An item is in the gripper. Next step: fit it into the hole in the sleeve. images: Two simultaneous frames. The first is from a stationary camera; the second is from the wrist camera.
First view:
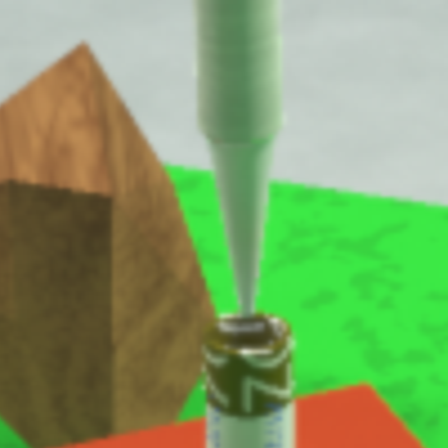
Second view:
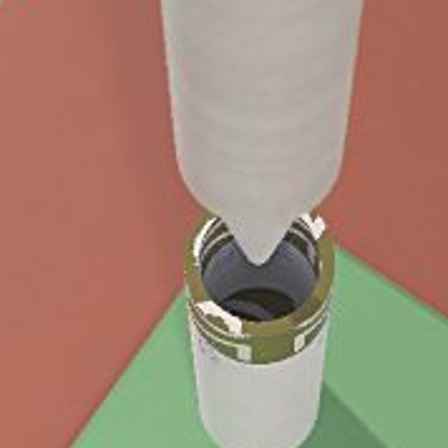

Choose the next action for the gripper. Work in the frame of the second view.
It's lined up and straight, so push it straight in.
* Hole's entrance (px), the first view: [247, 332]
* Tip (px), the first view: [247, 313]
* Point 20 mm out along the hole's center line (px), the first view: [245, 219]
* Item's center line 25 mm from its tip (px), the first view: [242, 170]
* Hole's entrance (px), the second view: [259, 261]
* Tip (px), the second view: [258, 252]
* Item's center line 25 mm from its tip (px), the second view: [259, 173]
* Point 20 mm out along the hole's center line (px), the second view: [259, 199]
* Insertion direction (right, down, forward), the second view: [0.00, 0.38, 0.92]
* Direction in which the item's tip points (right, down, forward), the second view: [-0.01, 0.37, 0.93]
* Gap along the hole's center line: 3.2 mm
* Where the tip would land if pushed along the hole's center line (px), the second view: [258, 261]
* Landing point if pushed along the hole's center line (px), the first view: [247, 332]
